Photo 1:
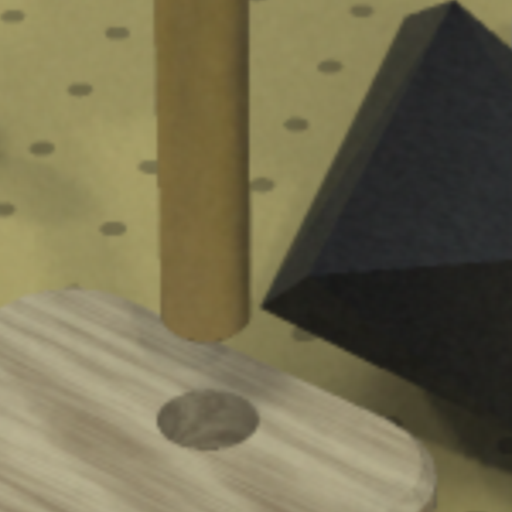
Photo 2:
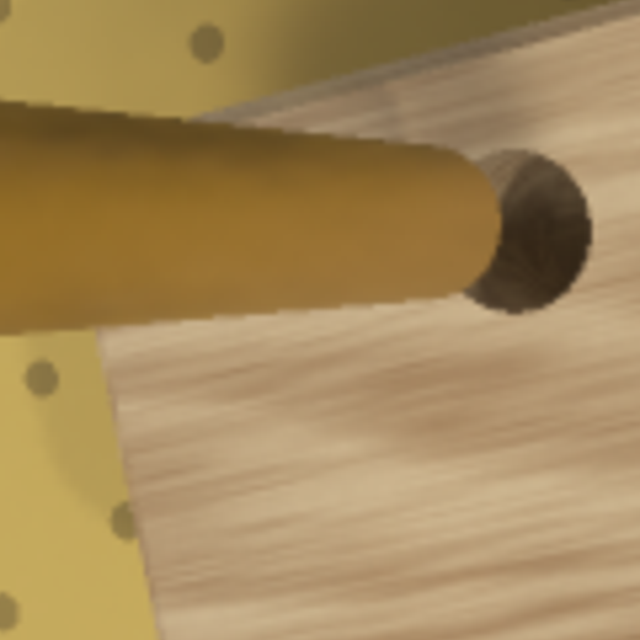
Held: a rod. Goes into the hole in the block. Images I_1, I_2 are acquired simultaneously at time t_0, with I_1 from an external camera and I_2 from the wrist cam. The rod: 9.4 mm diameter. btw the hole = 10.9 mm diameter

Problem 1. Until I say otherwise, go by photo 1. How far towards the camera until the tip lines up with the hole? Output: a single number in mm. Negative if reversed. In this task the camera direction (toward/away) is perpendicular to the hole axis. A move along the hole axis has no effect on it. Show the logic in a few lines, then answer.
Photo 1: tip at (205, 322), hole at (208, 419)
Photo 2: tip at (433, 222), hole at (513, 231)
Let g be the gap along the axis, d the offset away from photo 1's camera, and s the offset to the right in photo 1
s ≈ 0.0 mm
In photo 1 it looks 10.1 mm out along the axis: 0.81 g + 0.59 d = 10.1
In photo 2 it looks -0.6 mm across the axis (down is positive): -0.61 d - 0.79 s = -0.6
Solving: g = 11.8 mm, d = 1.0 mm
Answer: +1.0
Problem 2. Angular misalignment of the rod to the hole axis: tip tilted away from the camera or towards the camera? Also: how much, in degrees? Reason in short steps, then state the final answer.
If it were straight, the rod would be seen about 56° from end-on
It's seen about 56° from end-on
Its rear end leans 56 - 56 = 0°
Answer: 0°
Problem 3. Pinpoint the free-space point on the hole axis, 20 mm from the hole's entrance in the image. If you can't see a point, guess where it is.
(204, 260)
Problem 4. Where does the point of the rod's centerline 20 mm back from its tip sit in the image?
(203, 157)
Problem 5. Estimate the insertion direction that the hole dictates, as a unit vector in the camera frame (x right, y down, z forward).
[0.01, 0.72, 0.69]
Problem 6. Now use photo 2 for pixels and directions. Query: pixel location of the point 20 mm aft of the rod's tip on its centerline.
(281, 221)
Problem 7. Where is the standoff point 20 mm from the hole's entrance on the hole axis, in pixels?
(389, 233)
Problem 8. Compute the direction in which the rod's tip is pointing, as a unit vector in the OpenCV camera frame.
[0.24, 0.01, 0.97]
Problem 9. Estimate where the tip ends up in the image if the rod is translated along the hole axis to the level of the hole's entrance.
(502, 222)
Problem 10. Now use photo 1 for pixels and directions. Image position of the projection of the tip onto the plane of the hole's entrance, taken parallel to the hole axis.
(208, 414)
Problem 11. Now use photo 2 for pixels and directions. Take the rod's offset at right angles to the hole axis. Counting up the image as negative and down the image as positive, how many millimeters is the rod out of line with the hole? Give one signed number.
-0.6 mm
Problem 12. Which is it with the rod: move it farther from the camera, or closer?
Move it closer to the camera, 0.8 mm.
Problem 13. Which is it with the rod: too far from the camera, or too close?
Too far from the camera, 0.8 mm.
